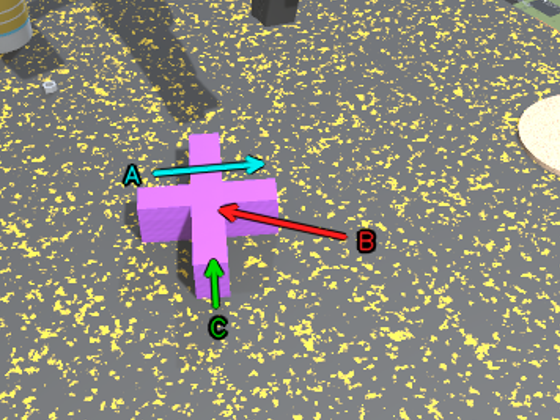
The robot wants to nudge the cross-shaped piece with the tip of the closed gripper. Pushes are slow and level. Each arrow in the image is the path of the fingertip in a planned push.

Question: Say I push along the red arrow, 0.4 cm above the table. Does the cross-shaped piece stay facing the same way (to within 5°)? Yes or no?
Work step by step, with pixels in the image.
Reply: The push goes from (344, 236) to (221, 210).
In the image, it goes mostly left.
The center of mass is at (208, 210). Projected to the push's height, it's at (209, 222).
The push's line passes above the center of mass.
Pushing left, above the center of mass, turns it counterclockwise.
Answer: No
